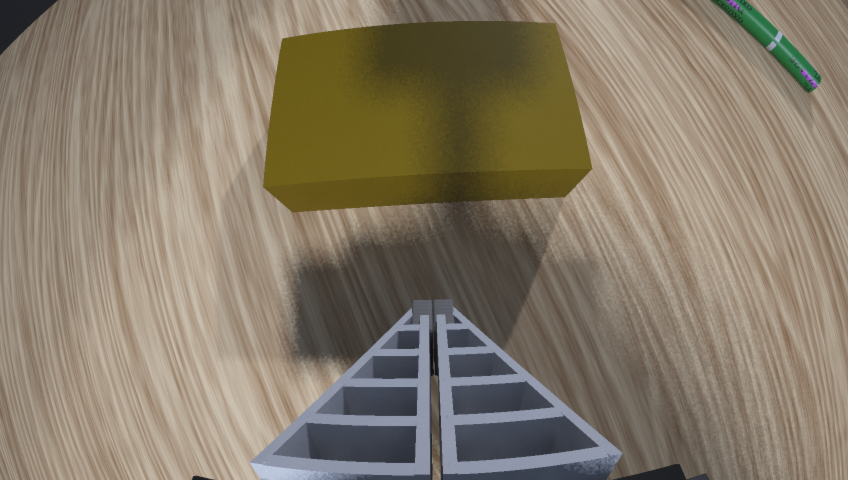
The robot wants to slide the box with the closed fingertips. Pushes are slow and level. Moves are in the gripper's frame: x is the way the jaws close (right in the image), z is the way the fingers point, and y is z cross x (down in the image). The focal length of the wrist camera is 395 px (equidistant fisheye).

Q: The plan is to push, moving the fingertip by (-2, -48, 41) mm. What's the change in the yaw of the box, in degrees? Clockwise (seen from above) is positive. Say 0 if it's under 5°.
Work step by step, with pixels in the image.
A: The push goes from (432, 322) to (421, 137).
In the image, it goes mostly up.
The center of mass is at (423, 110).
The push's line passes through the center of mass.
Pushing up, through the center of mass, slides it with almost no turn.
Answer: 0

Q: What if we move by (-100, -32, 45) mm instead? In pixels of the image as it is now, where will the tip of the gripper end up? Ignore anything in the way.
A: (193, 191)

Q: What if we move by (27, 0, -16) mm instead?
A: (529, 354)

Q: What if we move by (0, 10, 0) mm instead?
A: (433, 345)
